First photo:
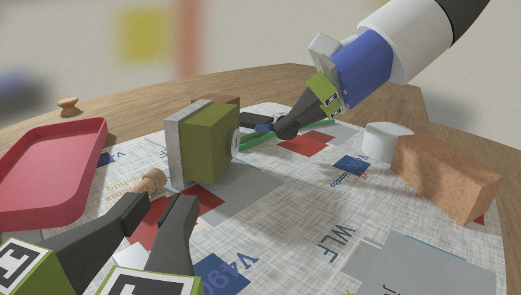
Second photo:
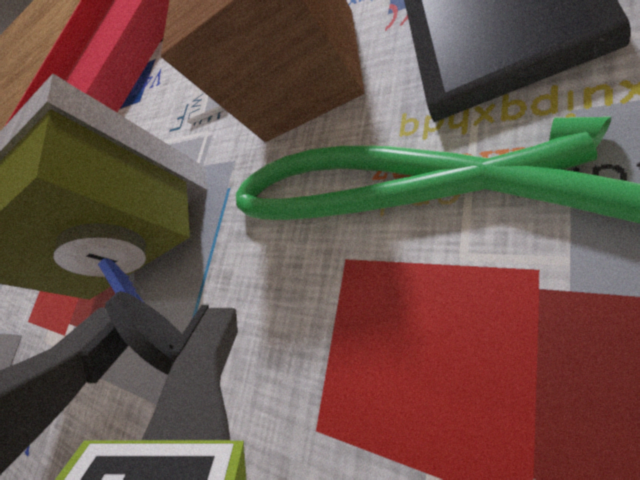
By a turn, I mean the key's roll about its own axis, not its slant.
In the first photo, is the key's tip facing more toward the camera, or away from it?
Toward

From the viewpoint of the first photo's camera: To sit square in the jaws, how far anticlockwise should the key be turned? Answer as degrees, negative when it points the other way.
24

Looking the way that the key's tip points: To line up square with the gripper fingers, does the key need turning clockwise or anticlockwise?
Clockwise
